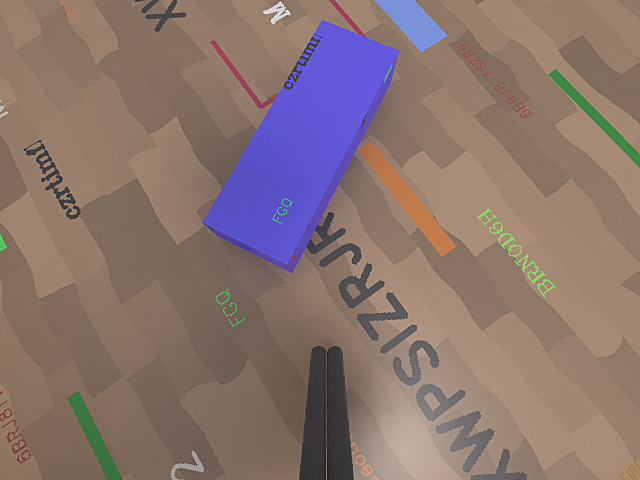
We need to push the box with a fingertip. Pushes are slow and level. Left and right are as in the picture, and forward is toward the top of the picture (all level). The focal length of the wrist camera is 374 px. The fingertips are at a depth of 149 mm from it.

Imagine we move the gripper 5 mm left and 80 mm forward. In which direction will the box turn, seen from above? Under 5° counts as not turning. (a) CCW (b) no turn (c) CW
c

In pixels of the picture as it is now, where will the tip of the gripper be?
(315, 175)
